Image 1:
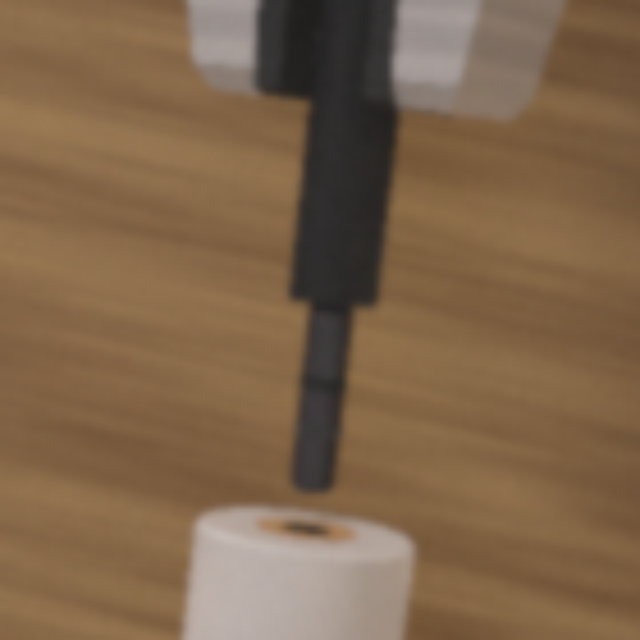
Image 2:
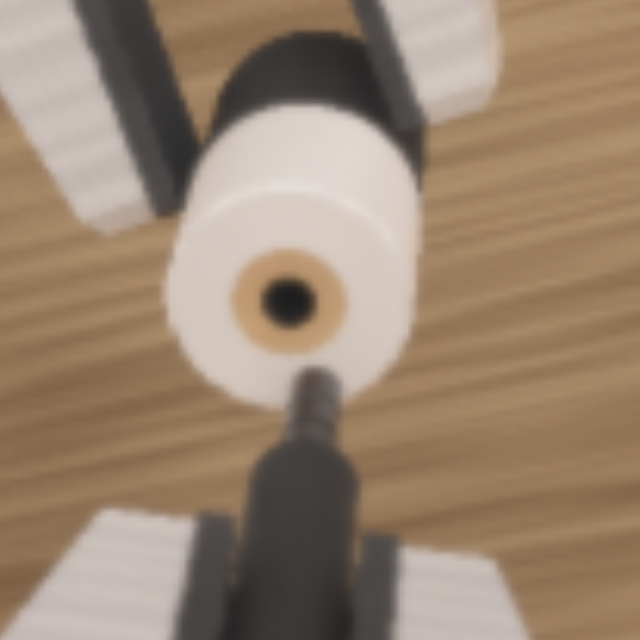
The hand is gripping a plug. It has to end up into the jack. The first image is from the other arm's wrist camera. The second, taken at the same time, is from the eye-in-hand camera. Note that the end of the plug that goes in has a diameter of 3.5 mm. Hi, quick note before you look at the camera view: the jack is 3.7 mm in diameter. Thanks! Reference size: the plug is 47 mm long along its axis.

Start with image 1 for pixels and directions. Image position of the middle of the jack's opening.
(306, 529)
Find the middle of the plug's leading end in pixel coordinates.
(311, 491)
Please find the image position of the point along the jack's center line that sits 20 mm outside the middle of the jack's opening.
(340, 250)
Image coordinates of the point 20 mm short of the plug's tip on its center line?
(341, 220)
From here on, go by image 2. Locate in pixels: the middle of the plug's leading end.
(317, 387)
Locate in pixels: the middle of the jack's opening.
(289, 302)
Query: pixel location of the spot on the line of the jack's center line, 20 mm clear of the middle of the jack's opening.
(263, 443)
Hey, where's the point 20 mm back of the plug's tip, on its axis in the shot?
(297, 536)
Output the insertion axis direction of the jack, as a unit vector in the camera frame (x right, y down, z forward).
[0.06, -0.41, 0.91]
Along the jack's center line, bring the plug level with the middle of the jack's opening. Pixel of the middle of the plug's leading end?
(318, 374)
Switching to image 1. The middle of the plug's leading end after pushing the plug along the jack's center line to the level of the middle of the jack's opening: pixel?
(307, 516)
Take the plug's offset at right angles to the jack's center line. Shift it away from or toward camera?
Toward
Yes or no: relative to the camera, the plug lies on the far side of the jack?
Yes
